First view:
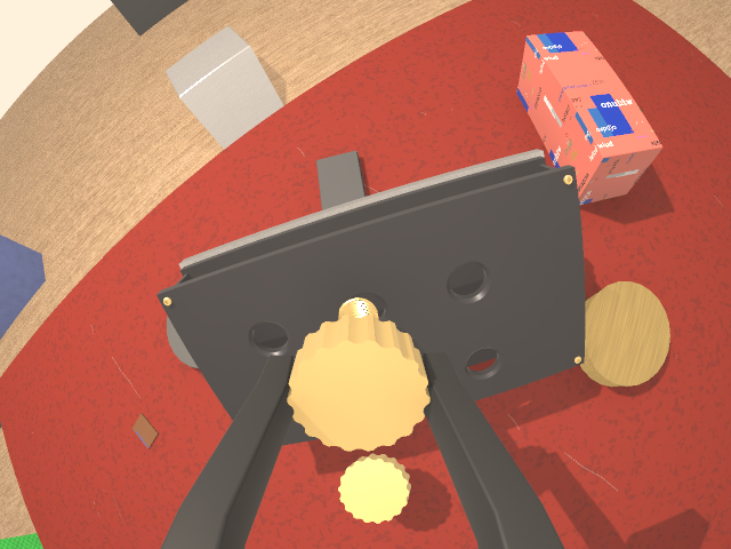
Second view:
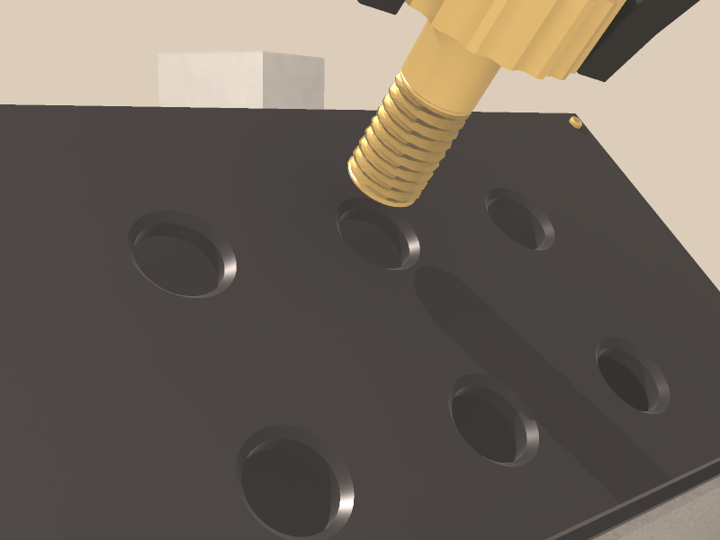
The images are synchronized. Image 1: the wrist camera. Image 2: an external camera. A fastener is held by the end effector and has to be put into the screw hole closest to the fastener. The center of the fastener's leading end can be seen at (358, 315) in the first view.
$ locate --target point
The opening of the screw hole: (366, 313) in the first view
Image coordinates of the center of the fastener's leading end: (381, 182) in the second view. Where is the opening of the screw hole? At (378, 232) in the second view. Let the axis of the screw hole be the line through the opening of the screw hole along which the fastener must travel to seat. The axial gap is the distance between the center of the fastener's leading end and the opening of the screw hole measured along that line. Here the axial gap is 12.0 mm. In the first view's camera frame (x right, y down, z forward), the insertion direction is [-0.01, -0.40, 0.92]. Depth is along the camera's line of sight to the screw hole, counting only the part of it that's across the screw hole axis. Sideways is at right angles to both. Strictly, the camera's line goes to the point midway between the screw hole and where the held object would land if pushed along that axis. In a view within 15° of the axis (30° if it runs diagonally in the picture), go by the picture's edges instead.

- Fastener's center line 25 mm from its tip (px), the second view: (429, 102)
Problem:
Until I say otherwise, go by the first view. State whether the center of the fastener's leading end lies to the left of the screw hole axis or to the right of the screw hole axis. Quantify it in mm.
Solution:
4.0 mm left
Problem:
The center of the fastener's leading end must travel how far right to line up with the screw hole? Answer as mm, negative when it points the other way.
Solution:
4.0
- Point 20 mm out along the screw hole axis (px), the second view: (416, 179)
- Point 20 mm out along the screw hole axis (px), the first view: (367, 333)
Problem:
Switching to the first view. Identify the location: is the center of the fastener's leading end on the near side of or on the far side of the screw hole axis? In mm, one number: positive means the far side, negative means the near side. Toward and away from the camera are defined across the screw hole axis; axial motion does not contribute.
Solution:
-5.8
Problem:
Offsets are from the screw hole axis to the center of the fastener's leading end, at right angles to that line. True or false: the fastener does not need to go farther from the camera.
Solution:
False
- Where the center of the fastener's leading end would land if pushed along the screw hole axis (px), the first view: (358, 303)
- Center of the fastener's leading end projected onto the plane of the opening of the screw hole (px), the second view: (359, 214)
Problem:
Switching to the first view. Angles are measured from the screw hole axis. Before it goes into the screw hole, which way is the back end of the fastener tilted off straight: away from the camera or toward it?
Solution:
The back end is tilted 5° toward the camera.
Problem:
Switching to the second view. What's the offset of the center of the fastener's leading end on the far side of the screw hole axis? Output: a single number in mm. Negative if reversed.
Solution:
2.0
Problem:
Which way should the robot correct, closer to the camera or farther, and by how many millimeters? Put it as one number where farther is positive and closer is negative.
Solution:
-2.0 mm
